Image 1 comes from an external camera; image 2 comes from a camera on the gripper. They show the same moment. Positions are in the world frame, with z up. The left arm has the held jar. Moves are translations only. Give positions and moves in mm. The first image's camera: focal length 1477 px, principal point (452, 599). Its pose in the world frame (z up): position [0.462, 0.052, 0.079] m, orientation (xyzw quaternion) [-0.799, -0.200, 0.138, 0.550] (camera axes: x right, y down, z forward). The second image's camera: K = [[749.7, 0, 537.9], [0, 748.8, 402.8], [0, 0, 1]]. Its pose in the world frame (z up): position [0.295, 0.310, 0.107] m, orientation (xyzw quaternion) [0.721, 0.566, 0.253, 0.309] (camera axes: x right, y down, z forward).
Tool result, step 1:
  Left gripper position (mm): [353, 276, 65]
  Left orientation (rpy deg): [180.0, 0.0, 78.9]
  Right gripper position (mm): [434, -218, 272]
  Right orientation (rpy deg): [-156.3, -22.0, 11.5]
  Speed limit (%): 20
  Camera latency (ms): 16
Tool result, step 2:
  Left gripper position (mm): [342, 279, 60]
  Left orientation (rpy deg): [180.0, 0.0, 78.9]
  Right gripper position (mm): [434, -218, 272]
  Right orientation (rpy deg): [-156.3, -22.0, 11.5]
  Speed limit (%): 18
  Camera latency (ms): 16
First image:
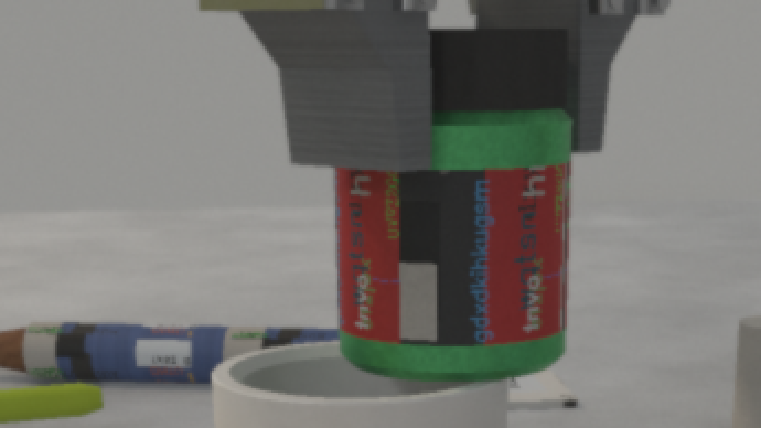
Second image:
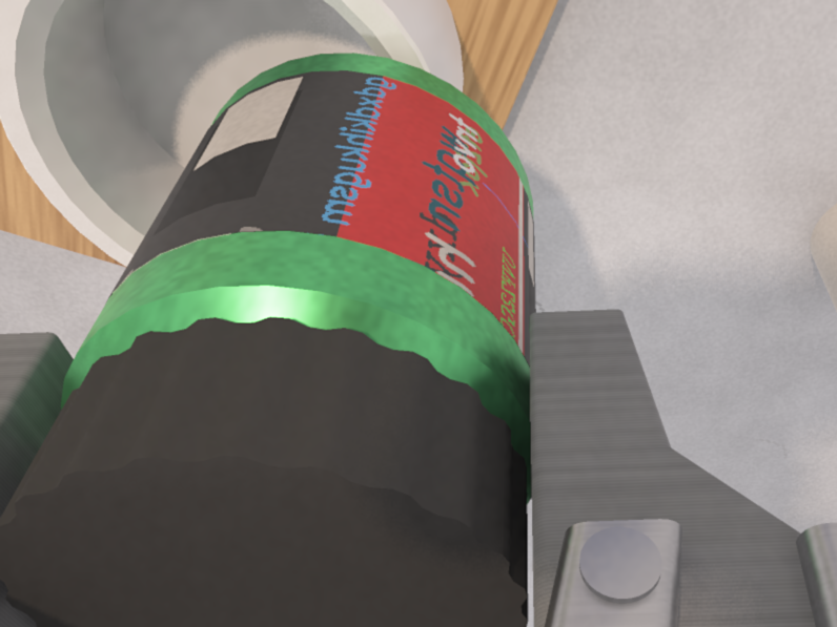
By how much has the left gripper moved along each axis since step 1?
[-11, 3, -5]
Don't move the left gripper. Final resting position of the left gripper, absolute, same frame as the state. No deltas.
[342, 279, 60]
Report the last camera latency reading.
16 ms
